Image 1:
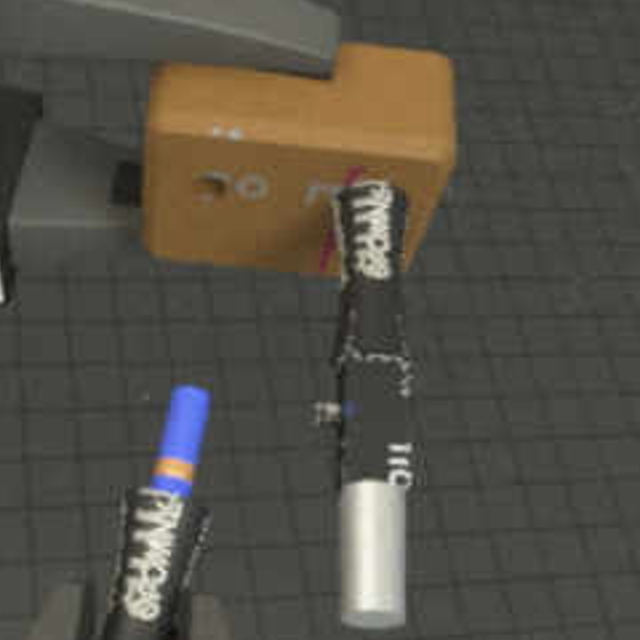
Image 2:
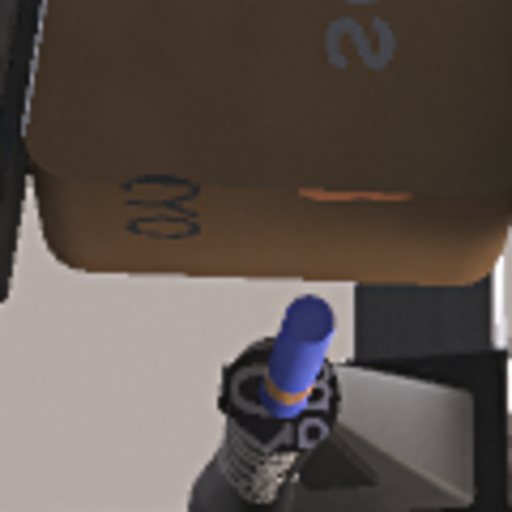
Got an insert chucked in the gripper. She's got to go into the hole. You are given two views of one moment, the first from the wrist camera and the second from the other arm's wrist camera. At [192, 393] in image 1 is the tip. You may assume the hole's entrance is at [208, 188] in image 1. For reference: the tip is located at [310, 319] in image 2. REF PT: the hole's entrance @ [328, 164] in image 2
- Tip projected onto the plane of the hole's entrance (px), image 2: [326, 164]

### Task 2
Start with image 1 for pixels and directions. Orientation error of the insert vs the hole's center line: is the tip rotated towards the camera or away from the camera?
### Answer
Towards
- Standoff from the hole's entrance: 29.8 mm
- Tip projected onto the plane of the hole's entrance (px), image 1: [208, 189]

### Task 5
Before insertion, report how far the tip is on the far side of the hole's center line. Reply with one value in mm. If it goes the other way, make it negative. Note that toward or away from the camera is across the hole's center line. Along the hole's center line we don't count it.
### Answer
0.1
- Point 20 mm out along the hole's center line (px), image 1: [198, 320]
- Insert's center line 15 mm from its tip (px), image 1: [165, 516]

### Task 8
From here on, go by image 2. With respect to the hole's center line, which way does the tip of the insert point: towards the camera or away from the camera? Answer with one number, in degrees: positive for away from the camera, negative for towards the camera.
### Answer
8

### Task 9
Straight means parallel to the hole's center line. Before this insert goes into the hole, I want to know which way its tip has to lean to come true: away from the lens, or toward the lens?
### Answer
Toward the lens
